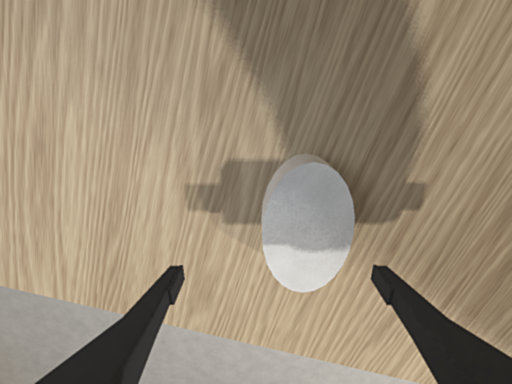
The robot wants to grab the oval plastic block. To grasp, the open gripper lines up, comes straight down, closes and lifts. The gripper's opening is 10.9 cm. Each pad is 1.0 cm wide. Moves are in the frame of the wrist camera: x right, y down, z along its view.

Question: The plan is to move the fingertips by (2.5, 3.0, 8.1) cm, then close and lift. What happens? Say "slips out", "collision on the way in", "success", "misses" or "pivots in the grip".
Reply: slips out
